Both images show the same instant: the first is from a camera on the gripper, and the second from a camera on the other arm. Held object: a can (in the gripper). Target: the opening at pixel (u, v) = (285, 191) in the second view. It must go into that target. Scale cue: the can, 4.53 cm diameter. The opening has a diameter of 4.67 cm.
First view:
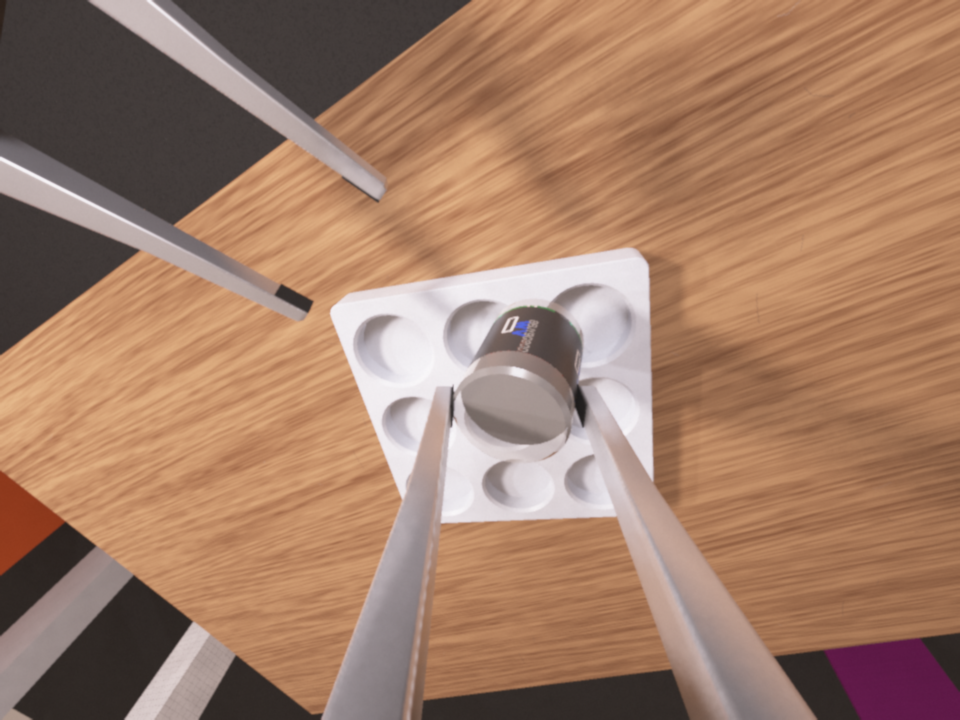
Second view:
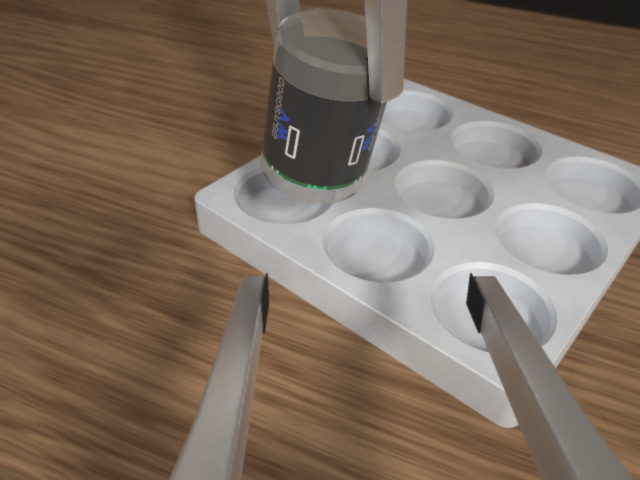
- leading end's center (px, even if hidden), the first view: (536, 339)
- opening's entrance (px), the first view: (587, 327)
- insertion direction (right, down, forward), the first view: [0.13, -0.48, 0.87]
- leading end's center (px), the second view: (312, 171)
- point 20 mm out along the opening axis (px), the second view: (284, 157)
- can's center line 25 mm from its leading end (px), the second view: (322, 123)
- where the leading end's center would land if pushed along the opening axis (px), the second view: (311, 224)
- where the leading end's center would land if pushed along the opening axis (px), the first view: (537, 316)

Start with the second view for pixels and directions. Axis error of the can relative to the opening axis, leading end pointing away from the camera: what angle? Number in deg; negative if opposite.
5

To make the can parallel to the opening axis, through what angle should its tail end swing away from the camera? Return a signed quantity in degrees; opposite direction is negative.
5

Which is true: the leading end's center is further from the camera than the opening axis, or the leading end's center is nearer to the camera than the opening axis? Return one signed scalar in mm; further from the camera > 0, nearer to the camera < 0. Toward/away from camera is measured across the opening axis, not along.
-25.1

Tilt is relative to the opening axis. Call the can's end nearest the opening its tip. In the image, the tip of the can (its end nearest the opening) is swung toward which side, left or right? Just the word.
left

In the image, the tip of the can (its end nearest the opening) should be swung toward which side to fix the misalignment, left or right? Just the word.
right

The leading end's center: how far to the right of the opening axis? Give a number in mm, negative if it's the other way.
12.6

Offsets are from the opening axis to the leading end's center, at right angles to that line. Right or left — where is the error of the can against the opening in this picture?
Right

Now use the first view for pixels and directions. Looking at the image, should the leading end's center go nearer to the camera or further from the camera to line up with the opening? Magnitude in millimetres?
further, 10.0 mm
